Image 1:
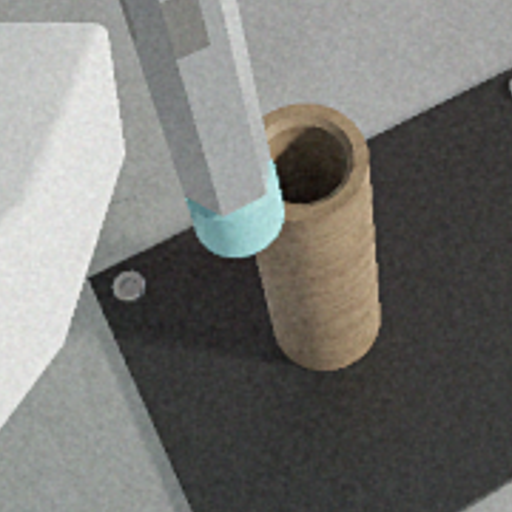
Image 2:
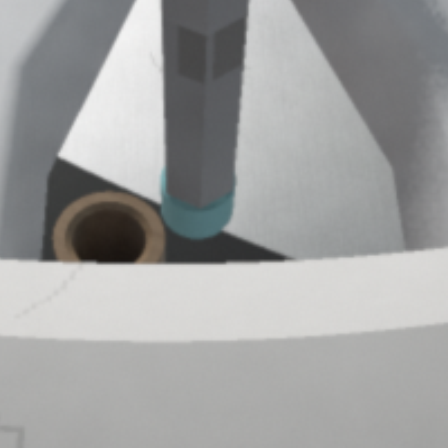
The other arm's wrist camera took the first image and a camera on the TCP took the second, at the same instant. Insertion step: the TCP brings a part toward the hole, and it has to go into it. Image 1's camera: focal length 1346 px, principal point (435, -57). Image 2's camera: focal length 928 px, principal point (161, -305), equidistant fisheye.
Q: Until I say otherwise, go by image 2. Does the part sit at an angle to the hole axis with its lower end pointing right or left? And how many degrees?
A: right, 1°
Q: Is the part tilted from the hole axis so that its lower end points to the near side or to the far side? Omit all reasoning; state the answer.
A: far side
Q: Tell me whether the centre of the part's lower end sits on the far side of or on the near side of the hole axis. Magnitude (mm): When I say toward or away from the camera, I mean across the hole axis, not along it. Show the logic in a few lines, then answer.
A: Image 2: lower end at (197, 210), hole at (108, 237)
Image 1: lower end at (240, 220), hole at (302, 160)
Let g be the gap along the axis, d the offset away from image 2's camera, and s the offset to the right in image 2
s ≈ 13.6 mm
In image 2 it looks 3.0 mm out along the axis: 0.46 g + 0.88 d - 0.08 s = 3.0
In image 1 it looks -5.9 mm out along the axis: 0.48 g - 0.59 d - 0.65 s = -5.9
Solving: g = 7.2 mm, d = 0.9 mm
Final answer: far side, 0.9 mm
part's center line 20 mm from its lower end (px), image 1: (216, 135)
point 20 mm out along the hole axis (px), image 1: (289, 80)
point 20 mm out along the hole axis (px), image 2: (102, 174)
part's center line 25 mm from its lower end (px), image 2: (199, 126)
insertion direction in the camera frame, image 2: [0.00, 0.87, 0.49]
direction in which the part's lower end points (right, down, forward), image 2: [0.01, 0.86, 0.52]
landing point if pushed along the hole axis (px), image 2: (195, 231)
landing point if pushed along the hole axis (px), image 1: (246, 245)
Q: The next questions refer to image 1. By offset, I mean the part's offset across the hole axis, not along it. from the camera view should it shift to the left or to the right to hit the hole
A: to the right
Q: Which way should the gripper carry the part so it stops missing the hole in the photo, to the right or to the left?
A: It should carry it to the right.
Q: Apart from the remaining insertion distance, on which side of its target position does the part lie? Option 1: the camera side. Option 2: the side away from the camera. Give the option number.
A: 1
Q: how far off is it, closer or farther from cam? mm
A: closer, 10.2 mm
